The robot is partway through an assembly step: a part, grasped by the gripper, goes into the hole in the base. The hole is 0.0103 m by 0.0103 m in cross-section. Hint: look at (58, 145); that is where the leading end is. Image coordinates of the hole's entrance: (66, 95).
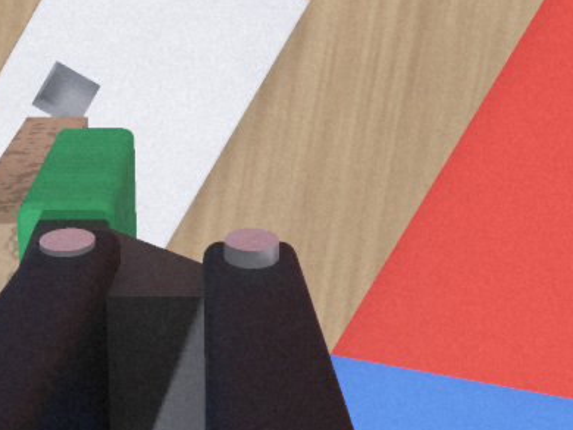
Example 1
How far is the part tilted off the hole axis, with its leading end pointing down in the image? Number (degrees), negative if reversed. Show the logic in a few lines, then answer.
Leading end at (58, 145)
30 mm back along its center line: (19, 223)
If it were straight, that would be at (26, 189)
The difference has a component of 34.6 px down in the image
At about 8.12 px/mm, that's 34.6 / 8.12 = 4.3 mm
Its rear end leans asin(4.3 / 30) = 8° that way, so its leading end points up in the image
=> -8
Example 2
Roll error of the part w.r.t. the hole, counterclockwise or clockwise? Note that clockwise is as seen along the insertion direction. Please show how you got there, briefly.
Across its leading end, its midline runs from (28, 145) to (88, 145)
Matched to the hole, that would run from (32, 130) to (85, 159)
So it's rolled about 30° counterclockwise
=> Counterclockwise
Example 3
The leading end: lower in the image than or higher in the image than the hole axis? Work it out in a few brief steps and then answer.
Leading end at (58, 145), hole at (66, 95)
Gap along the axis ≈ 45.4 mm
Pushed straight in, it lands at (88, 105)
Its miss has a component of 10.4 px down in the image
Scale that way ≈ 4.94 px/mm
Offset = 10.4 / 4.94 = 2.1 mm
=> Lower
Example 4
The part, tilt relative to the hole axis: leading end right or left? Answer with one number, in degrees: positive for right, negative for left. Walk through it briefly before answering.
Leading end at (58, 145)
30 mm back along its center line: (19, 223)
If it were straight, that would be at (26, 189)
The difference has a component of 7.4 px left
At about 8.29 px/mm, that's 7.4 / 8.29 = 0.9 mm
Its rear end leans asin(0.9 / 30) = 2° that way, so its leading end points right
=> +2
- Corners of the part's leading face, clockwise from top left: (27, 116), (87, 116), (89, 173), (30, 173)
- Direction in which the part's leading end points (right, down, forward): [0.01, -0.22, 0.97]
